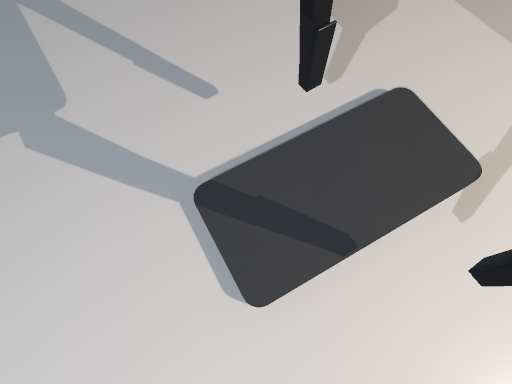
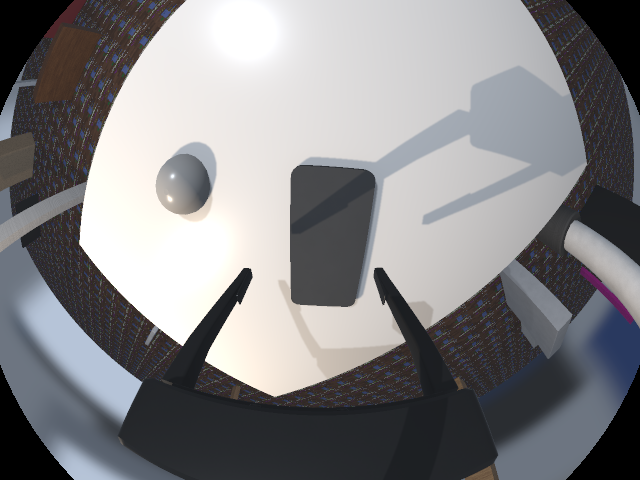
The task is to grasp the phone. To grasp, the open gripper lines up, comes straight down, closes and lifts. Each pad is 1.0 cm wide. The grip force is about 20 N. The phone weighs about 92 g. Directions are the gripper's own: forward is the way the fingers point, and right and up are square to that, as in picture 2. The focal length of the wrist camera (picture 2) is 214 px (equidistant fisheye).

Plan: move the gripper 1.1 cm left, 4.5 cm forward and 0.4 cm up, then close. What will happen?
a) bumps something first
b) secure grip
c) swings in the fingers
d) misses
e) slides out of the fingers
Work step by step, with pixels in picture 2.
Open fingertips: [253, 245] and [355, 245]
Their height above the table: 0.4 cm
Way in: a finger hits the phone at [356, 251].
Answer: a
